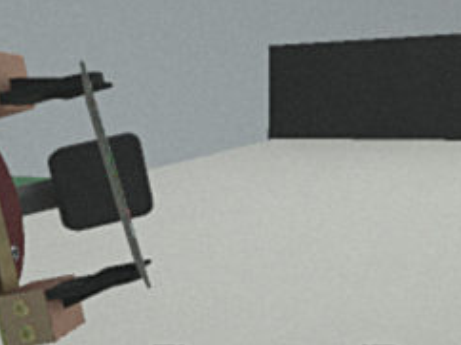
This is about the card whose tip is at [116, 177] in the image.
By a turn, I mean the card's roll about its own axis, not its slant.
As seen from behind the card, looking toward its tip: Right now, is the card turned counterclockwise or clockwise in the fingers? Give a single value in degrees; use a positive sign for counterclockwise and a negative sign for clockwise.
-4
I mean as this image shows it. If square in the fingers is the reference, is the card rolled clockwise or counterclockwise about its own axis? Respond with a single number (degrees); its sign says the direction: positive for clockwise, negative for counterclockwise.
-4
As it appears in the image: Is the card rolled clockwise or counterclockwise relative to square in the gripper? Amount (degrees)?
Counterclockwise, 4 deg
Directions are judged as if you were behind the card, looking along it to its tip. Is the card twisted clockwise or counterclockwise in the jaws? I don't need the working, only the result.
Clockwise
